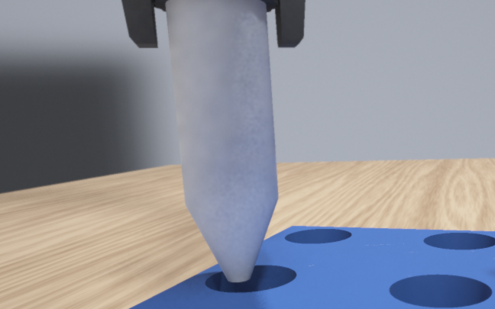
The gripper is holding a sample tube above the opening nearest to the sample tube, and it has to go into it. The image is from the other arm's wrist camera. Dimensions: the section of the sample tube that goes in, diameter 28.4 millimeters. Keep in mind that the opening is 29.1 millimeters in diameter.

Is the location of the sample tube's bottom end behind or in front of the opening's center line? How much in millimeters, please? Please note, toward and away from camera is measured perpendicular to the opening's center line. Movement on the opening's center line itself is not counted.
0.4 mm in front

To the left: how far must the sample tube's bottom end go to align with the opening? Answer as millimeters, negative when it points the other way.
-3.9

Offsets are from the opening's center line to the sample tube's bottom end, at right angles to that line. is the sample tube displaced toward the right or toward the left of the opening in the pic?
toward the left

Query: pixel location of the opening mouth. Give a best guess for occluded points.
[251, 277]

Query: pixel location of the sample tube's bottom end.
[239, 278]

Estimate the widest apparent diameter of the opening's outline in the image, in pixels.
92

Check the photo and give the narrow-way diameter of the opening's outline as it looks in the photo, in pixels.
26

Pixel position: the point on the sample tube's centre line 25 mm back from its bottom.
[232, 201]

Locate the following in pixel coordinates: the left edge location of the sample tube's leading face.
[227, 280]

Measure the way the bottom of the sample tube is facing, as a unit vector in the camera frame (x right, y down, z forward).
[0.04, 0.98, 0.18]

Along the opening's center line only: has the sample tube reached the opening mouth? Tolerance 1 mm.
Yes

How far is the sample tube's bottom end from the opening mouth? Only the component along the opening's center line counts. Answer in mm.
0.2 mm

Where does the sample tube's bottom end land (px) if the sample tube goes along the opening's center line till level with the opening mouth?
[239, 279]
